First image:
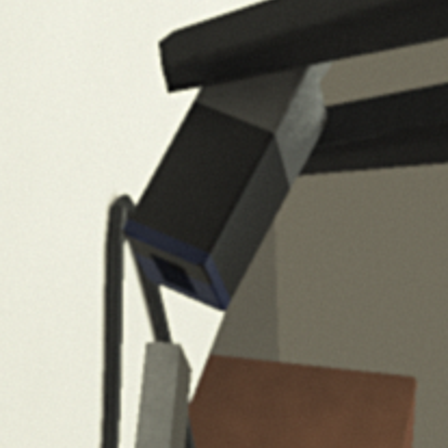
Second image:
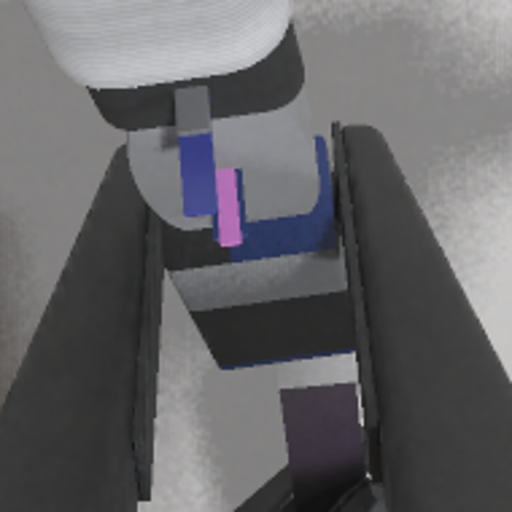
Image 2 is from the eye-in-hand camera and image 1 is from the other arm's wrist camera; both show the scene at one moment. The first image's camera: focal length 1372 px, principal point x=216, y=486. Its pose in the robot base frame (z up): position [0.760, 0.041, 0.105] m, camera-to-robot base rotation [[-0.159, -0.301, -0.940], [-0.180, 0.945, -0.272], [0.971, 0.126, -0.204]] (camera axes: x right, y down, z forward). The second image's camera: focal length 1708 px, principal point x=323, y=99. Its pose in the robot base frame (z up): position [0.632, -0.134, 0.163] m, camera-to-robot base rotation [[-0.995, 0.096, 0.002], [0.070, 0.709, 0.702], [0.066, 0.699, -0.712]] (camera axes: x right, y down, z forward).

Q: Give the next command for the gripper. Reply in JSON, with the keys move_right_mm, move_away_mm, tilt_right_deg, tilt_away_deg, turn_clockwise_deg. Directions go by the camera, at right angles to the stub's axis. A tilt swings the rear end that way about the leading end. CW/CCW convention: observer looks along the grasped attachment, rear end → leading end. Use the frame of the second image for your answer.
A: {"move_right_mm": 1.9, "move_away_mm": -0.1, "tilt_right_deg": 5, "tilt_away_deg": 23, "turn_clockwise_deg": 0}
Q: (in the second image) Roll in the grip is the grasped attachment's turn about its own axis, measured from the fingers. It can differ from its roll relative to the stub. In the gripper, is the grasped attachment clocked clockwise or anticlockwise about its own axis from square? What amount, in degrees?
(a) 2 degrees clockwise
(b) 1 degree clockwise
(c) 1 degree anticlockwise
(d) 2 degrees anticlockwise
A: d
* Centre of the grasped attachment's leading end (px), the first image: x=174, y=274
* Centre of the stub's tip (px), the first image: x=169, y=356
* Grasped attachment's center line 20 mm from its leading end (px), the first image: x=263, y=108
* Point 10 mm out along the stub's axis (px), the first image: x=178, y=266
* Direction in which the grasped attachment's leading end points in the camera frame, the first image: [-0.46, 0.88, -0.13]
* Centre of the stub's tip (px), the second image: x=316, y=371
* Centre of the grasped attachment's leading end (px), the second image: x=287, y=310
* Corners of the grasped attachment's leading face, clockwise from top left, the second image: x=209, y=270, x=354, y=250, x=367, y=352, x=218, y=372
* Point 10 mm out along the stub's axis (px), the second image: x=307, y=293
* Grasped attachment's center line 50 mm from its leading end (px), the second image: x=180, y=33
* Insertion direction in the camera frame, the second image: [0.08, 0.77, 0.63]
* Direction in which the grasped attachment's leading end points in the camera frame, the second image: [0.11, 0.45, 0.89]
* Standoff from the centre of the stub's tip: 8.2 mm
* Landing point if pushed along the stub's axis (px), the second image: x=295, y=373
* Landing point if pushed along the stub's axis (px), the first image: x=166, y=348
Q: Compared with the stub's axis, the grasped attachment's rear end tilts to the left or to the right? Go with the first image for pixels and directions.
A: Right
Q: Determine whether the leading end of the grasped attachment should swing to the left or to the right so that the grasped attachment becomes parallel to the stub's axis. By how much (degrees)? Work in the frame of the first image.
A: Right, 22 degrees
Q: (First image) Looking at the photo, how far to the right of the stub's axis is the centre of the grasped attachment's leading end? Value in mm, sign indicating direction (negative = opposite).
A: -0.4
